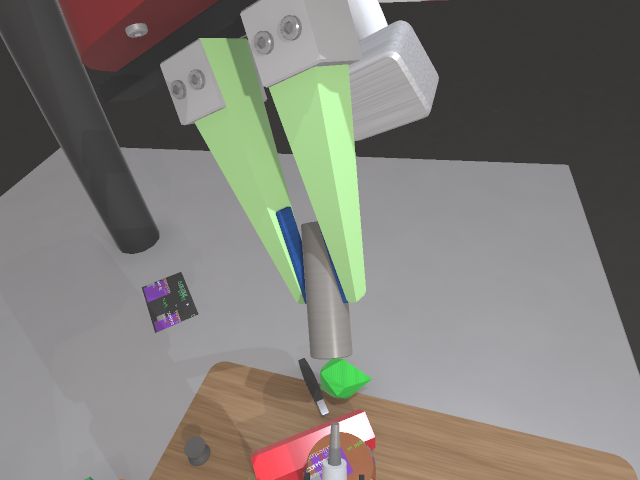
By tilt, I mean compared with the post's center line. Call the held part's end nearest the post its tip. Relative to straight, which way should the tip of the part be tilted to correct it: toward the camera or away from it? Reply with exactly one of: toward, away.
away
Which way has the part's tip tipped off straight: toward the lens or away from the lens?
Toward the lens, by 4°.
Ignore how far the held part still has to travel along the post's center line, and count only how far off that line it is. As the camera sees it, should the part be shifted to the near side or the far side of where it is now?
the near side
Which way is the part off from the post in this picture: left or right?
left
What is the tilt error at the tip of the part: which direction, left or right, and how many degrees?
Right, 6°
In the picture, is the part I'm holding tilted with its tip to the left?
No
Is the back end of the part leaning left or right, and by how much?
Left, 6°
